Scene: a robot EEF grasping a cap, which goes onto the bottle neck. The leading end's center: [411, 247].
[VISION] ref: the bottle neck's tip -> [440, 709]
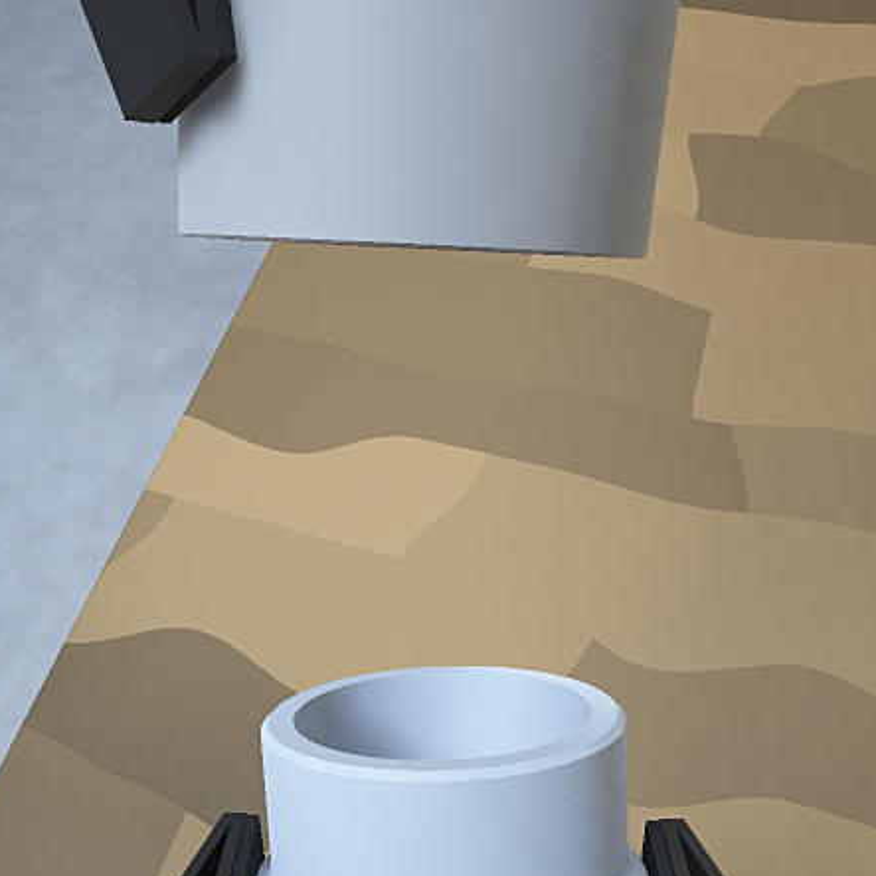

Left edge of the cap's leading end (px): [185, 236]
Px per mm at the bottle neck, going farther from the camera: 2.2
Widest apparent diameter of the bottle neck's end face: 350 px
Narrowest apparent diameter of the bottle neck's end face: 104 px
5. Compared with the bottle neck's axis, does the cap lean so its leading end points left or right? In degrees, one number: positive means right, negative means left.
-7
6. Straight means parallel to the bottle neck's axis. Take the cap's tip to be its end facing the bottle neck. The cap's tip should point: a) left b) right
b
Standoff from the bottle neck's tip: 58.0 mm
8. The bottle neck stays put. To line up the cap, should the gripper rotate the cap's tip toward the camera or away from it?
Rotate the tip 8° toward the camera.
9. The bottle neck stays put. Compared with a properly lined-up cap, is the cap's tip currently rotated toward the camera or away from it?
The tip is rotated 8° away from the camera.
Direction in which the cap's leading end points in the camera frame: [-0.05, 0.95, 0.32]
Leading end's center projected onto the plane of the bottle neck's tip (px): [434, 729]
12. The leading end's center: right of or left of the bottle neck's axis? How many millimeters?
0.9 mm left
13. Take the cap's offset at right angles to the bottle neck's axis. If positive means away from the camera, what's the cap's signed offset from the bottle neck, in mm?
-8.2 mm
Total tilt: 11°
